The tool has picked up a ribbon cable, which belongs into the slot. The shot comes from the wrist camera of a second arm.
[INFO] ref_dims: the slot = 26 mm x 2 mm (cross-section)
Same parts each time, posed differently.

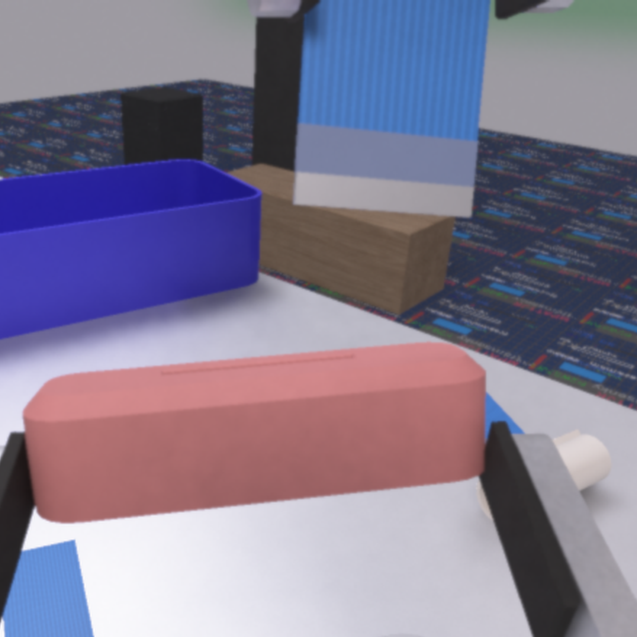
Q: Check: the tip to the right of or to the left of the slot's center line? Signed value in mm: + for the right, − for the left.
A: 18
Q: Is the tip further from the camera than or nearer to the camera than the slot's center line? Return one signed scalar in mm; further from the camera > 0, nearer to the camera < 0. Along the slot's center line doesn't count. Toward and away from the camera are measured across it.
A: 3
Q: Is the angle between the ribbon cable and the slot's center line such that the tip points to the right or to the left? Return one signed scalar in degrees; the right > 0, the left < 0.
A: -6
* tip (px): [384, 210]
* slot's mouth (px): [259, 363]

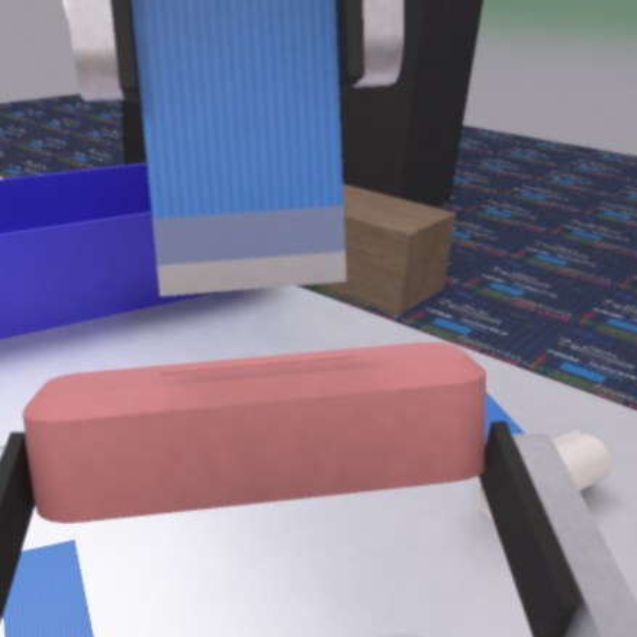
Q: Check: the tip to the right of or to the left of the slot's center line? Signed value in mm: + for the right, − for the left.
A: 0
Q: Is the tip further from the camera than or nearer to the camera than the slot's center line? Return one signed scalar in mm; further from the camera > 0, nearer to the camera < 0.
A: 0
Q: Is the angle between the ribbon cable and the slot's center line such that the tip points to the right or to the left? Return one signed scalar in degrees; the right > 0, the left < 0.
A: 0
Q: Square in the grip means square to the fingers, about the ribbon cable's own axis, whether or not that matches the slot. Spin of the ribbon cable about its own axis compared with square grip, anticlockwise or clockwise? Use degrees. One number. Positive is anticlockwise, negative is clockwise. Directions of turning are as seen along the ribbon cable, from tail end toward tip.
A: 0
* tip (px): [254, 288]
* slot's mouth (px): [259, 363]
